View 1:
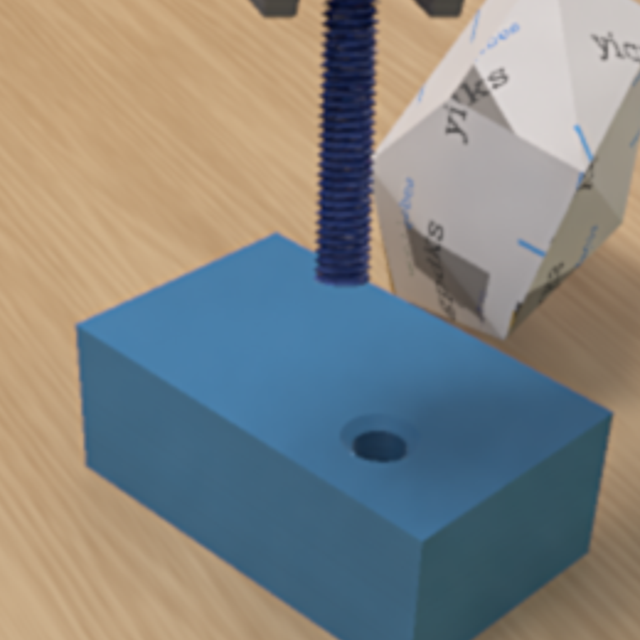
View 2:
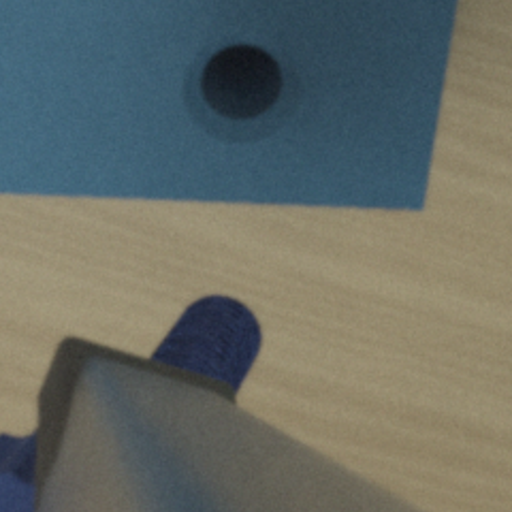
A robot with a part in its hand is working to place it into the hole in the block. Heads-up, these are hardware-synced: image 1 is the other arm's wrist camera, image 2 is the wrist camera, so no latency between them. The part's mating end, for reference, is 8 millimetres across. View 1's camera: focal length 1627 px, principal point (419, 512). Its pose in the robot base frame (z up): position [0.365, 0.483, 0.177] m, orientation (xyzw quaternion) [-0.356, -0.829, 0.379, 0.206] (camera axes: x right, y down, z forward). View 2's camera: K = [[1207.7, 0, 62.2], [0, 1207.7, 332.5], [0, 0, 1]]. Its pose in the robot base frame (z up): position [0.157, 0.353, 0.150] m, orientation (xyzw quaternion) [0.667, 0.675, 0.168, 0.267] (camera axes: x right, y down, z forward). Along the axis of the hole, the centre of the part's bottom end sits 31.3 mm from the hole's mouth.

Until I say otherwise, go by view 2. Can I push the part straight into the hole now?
Not yet. Swing the part's back end 12° right and 13° away from the camera, pivoting on its tip. Shift the part 0.8 mm right and 9.6 mm towards the camera. Then slide it straight in.
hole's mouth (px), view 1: (380, 437)
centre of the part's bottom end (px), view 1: (342, 280)
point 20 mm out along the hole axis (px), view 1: (388, 326)
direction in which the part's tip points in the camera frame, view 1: [-0.05, 0.93, 0.36]
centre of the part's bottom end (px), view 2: (220, 333)
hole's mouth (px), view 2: (241, 89)
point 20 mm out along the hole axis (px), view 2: (237, 180)
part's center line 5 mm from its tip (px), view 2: (206, 354)
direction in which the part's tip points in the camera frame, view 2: [0.35, -0.37, 0.86]
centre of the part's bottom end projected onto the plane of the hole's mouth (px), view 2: (229, 169)
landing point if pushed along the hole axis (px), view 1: (333, 461)

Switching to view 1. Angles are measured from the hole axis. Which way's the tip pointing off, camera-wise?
Toward the camera.

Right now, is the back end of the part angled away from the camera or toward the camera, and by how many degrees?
Away from the camera, 18 degrees
